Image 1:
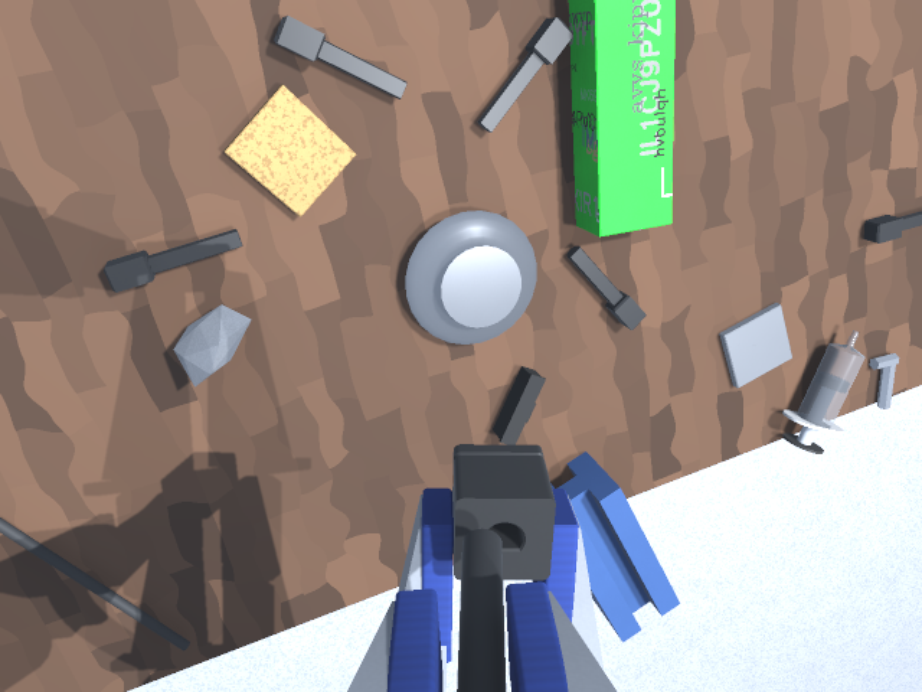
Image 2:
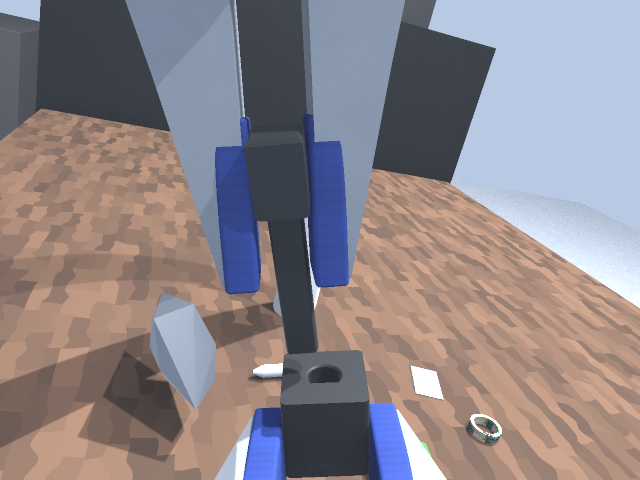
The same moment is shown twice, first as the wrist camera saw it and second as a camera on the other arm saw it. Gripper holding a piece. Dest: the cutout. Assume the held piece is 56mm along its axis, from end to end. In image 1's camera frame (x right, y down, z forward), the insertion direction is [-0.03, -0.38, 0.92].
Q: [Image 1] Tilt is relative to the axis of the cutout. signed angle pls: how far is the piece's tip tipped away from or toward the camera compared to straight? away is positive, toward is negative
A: -6°
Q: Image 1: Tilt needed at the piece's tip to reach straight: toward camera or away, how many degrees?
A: Away, 6°
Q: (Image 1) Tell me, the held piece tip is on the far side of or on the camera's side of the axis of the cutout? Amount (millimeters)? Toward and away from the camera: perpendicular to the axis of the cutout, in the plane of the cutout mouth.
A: 4 mm to the camera's side
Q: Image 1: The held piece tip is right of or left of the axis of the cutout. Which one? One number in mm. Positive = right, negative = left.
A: -5
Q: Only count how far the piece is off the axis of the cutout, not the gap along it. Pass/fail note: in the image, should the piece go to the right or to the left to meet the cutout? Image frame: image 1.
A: To the right
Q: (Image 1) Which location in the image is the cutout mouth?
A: (504, 540)
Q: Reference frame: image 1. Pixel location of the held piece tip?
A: (482, 543)
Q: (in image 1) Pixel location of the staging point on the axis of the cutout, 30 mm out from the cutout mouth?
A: (517, 644)
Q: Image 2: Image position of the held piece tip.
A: (302, 347)
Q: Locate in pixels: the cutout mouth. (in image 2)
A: (323, 375)
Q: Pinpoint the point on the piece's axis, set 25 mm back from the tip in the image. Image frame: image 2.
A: (291, 263)
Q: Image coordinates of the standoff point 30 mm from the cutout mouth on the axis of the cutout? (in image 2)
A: (319, 266)
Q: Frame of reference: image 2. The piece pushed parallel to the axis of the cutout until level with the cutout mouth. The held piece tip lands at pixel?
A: (303, 367)
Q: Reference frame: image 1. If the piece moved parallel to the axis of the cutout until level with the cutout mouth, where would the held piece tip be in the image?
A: (480, 525)
